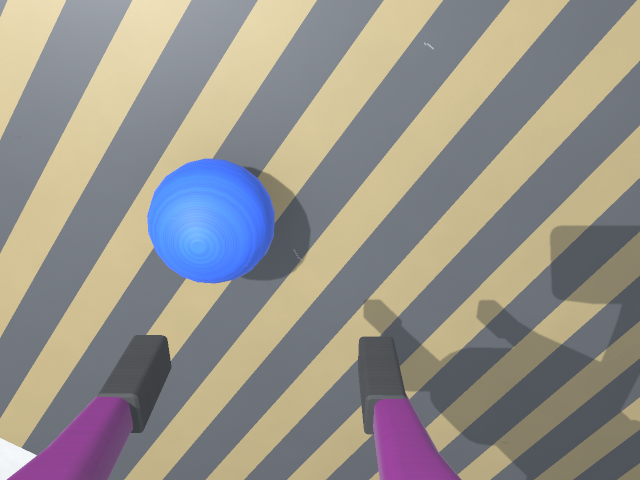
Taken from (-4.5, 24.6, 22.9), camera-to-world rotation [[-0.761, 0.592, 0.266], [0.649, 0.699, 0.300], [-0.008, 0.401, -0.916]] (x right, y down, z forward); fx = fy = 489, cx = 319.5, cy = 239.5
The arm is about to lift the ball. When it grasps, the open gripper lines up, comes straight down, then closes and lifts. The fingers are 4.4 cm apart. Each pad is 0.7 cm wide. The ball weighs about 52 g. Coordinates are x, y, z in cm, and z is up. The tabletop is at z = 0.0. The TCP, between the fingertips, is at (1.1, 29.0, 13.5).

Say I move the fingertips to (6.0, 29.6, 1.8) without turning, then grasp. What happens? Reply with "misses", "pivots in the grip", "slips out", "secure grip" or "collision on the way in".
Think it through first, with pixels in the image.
Open fingertips: (181, 266) and (272, 267)
Their height above the table: 1.8 cm
Way in: clear.
The fingers overlap it by 2.2 cm from their tips.
They meet a corner or a slope.
That's too steep for friction to hold.
Answer: slips out

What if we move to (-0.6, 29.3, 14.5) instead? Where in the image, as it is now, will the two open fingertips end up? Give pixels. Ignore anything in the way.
(224, 348) and (436, 349)

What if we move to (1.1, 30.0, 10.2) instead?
(227, 307) and (373, 308)
